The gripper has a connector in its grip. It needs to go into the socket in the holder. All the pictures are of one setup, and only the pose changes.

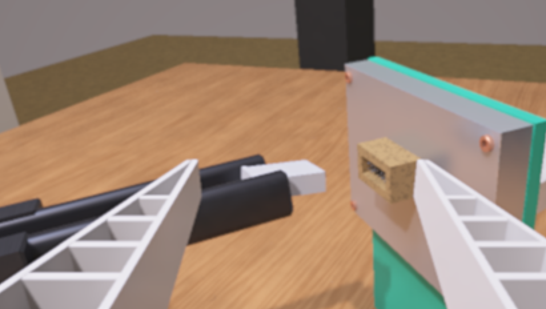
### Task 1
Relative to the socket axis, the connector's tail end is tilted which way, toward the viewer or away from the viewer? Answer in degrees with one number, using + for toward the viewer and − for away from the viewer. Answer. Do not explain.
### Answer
3.1

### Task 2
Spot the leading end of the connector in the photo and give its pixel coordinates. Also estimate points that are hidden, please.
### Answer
x=315, y=175

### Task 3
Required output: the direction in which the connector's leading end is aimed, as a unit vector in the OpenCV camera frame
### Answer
[0.92, -0.12, 0.36]

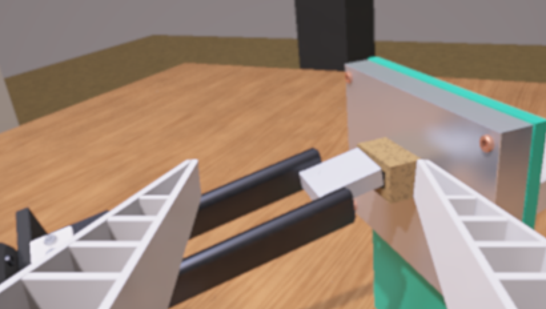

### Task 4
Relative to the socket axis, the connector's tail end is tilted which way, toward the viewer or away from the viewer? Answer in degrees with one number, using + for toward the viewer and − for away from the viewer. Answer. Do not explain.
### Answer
-5.6

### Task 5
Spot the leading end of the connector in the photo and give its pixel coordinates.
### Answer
x=370, y=165

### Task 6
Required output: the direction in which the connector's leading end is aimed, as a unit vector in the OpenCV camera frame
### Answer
[0.90, -0.39, 0.22]

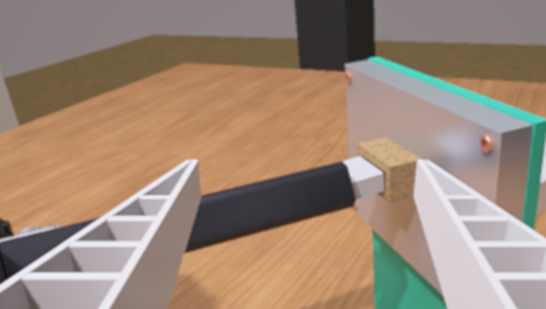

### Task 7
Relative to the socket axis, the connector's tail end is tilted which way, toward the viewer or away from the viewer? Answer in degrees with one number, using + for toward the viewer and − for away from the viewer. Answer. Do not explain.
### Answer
-0.7

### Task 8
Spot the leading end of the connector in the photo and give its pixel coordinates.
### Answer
x=372, y=172

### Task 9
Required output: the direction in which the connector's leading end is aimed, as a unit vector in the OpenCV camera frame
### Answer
[0.92, -0.27, 0.30]

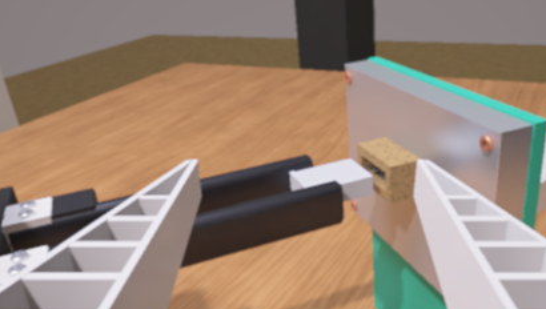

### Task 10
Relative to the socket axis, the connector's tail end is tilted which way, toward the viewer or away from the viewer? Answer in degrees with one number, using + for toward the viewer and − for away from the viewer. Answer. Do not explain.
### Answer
0.0

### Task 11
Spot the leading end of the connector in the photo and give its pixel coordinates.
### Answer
x=362, y=175

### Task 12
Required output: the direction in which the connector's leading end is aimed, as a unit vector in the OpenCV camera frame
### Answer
[0.92, -0.23, 0.31]

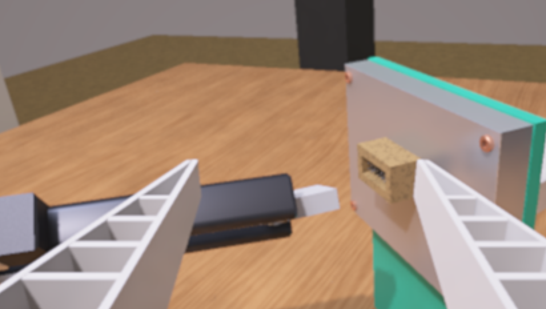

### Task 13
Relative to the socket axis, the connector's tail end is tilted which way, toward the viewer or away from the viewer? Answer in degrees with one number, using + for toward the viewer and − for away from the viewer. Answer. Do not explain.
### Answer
1.5

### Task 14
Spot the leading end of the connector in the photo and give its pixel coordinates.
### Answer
x=328, y=196

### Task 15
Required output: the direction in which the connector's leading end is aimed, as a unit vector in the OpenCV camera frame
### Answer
[0.92, -0.20, 0.34]

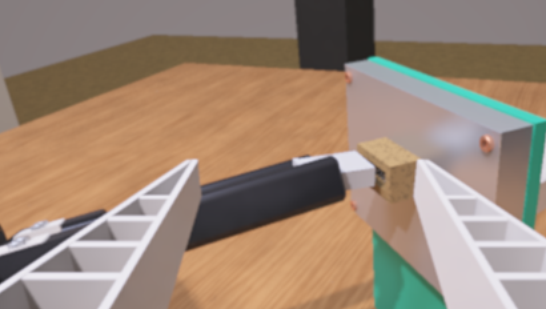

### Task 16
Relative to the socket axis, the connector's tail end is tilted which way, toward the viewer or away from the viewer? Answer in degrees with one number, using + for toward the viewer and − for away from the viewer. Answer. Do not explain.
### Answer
-2.1

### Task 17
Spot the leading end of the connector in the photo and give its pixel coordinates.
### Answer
x=365, y=167

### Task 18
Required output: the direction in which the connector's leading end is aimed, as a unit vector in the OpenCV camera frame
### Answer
[0.95, -0.14, 0.28]

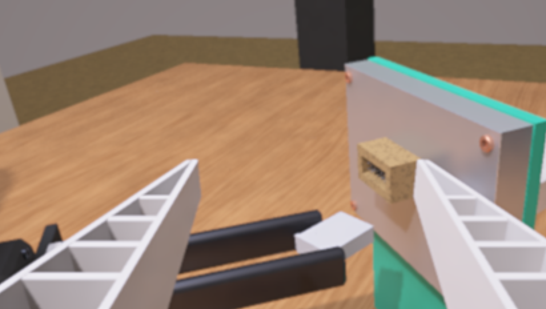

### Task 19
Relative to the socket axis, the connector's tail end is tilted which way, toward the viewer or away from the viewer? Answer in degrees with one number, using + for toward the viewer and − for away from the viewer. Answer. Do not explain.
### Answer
17.2

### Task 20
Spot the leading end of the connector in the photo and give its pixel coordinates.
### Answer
x=357, y=226

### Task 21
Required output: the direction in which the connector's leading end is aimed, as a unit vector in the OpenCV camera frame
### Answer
[0.73, -0.35, 0.58]

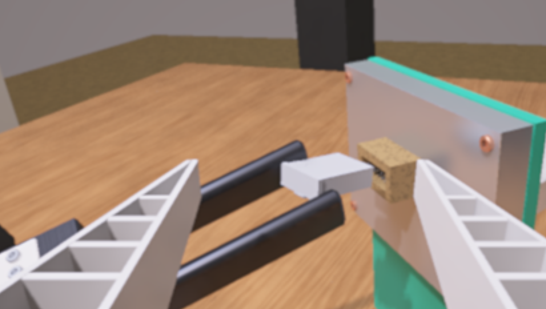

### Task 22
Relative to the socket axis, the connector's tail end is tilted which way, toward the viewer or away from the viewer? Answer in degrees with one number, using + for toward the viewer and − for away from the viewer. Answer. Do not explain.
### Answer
18.8

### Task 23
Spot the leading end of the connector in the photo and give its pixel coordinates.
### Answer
x=354, y=169

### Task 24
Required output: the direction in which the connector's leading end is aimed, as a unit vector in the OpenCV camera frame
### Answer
[0.78, -0.18, 0.60]
